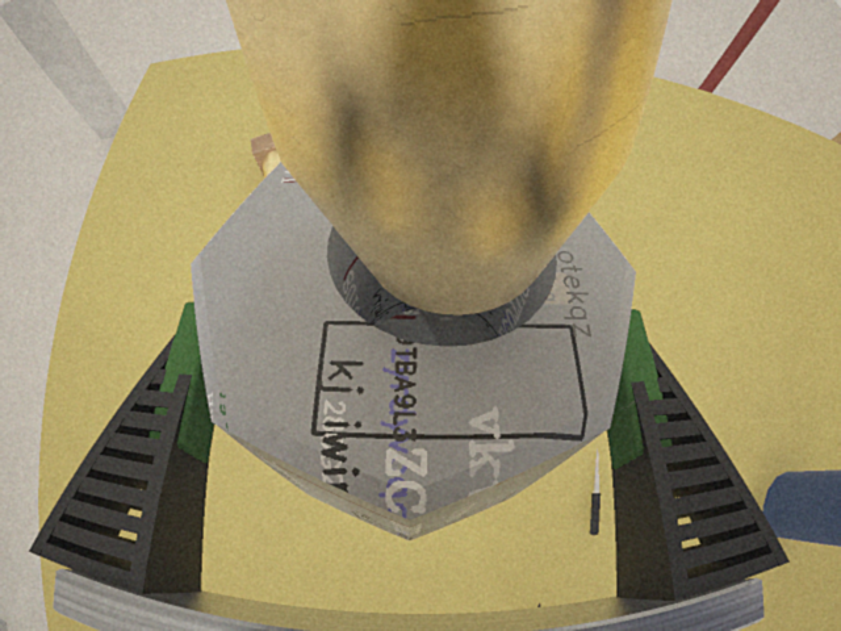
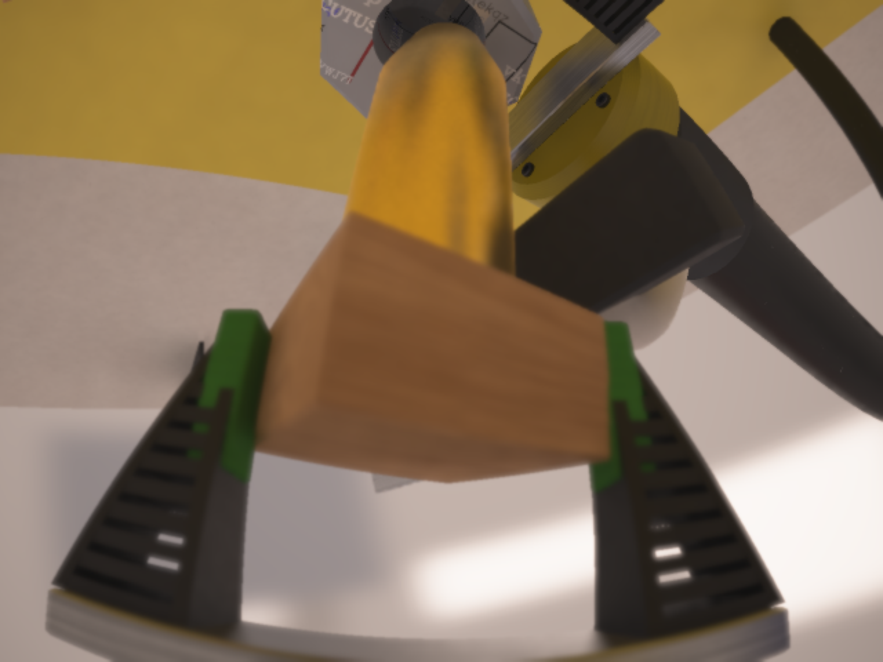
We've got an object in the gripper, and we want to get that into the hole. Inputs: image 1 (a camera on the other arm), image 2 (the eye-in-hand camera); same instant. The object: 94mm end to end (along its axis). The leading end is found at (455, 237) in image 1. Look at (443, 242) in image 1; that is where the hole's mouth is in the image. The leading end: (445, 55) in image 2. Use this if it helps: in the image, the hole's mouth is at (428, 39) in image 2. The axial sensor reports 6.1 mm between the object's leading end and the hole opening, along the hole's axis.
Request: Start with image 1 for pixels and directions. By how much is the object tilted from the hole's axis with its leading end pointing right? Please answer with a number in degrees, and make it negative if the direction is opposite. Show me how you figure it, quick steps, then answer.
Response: Leading end at (455, 237)
20 mm back along its center line: (452, 65)
If it were straight, that would be at (477, 65)
The difference has a component of 24.6 px left
At about 13.29 px/mm, that's 24.6 / 13.29 = 1.9 mm
Its back end leans asin(1.9 / 20) = 5° that way, so its leading end points right
So: 5
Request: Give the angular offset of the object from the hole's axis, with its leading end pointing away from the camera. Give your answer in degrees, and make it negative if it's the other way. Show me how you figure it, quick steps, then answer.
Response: Leading end at (455, 237)
20 mm back along its center line: (452, 65)
If it were straight, that would be at (477, 65)
The difference has a component of 1.6 px towards the camera
At about 5.35 px/mm, that's 1.6 / 5.35 = 0.3 mm
Its back end leans asin(0.3 / 20) = 1° that way, so its leading end points away from the camera
So: 1
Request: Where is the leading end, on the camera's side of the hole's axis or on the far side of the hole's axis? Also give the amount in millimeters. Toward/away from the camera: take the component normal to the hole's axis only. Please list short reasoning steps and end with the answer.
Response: Image 1: leading end at (455, 237), hole at (443, 242)
Image 2: leading end at (445, 55), hole at (428, 39)
Let g be the gap along the axis, d the offset away from image 1's camera, and s the offset to the right in image 1
s ≈ 1.3 mm
In image 1 it looks 0.7 mm out along the axis: 0.66 g + 0.75 d - 0.01 s = 0.7
In image 2 it looks 3.8 mm out along the axis: 0.41 g - 0.52 d - 0.75 s = 3.8
Solving: g = 6.1 mm, d = -4.4 mm
So: camera's side, 4.4 mm
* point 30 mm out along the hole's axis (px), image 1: (465, 1)
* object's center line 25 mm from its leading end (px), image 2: (439, 114)
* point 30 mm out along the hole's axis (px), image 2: (424, 96)
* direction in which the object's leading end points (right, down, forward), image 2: [0.06, -0.91, 0.42]
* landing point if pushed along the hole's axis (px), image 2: (445, 45)
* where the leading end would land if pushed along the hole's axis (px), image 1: (451, 272)
